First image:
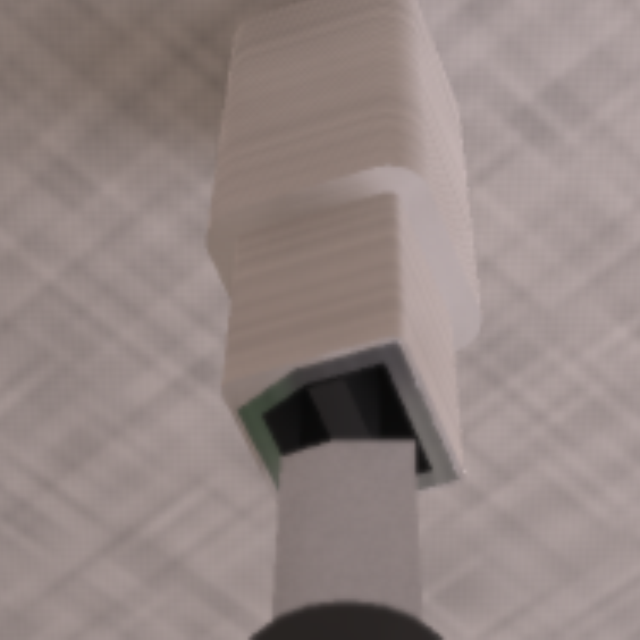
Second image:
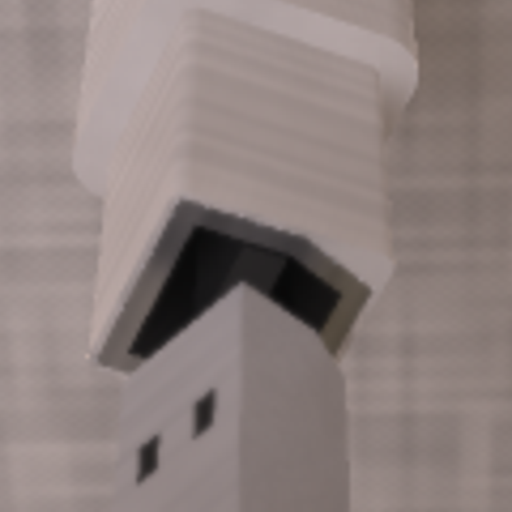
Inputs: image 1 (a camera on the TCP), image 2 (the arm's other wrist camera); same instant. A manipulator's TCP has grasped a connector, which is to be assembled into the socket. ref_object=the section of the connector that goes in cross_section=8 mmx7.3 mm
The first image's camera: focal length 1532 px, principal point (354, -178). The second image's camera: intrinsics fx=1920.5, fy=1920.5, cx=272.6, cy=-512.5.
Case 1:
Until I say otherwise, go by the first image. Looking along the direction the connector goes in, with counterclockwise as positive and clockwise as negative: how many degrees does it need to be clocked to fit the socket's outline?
20°
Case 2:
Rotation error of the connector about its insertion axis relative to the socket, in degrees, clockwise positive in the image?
+20
